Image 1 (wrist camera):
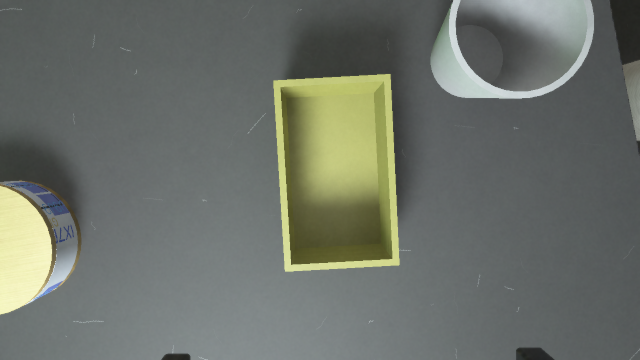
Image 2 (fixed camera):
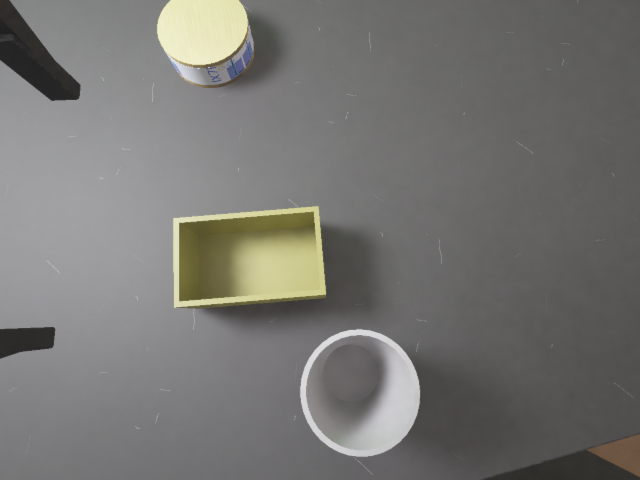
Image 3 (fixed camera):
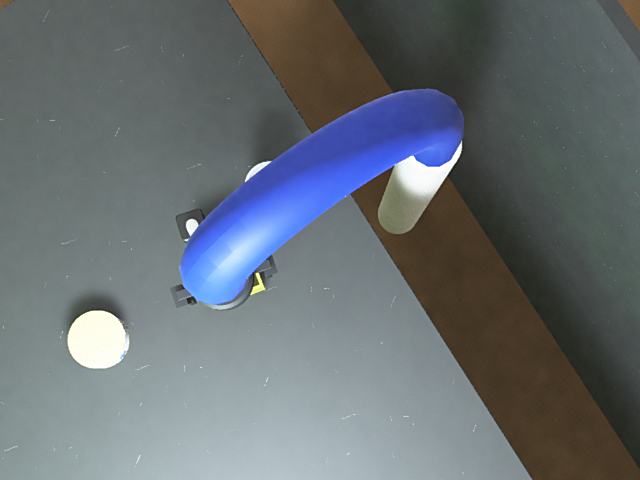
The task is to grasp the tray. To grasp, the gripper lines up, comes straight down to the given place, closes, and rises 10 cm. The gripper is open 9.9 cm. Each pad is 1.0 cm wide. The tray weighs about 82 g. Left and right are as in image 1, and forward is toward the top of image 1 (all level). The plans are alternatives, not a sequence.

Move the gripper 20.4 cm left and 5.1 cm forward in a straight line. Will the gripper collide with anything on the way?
No

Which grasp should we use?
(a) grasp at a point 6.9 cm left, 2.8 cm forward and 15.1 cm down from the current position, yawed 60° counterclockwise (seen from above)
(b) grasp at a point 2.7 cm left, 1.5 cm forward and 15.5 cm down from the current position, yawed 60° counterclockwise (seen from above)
(b)

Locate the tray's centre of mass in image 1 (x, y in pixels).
[335, 172]

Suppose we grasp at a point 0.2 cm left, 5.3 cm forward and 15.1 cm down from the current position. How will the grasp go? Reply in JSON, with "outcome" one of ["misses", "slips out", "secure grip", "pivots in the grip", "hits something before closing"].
{"outcome": "secure grip"}

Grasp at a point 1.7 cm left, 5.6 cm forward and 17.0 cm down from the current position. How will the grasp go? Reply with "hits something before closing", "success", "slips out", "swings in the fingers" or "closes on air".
hits something before closing

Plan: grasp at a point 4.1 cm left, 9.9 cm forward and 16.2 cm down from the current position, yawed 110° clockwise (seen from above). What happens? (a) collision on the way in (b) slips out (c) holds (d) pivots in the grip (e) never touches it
b

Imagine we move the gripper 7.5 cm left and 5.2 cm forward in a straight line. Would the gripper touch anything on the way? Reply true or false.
false

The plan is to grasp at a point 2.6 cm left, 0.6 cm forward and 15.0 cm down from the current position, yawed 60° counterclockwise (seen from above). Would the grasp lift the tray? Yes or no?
Yes

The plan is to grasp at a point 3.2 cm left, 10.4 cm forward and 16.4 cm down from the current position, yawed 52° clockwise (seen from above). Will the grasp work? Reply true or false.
true

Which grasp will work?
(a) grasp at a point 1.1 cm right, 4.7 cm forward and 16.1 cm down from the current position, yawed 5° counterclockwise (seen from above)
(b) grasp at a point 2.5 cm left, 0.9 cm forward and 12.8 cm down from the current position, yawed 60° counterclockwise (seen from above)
(a)

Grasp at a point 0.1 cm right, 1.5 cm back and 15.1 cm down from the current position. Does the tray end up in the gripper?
No.

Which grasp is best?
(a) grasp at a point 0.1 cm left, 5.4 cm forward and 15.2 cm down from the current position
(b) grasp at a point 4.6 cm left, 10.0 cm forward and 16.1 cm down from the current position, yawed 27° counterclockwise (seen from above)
(a)
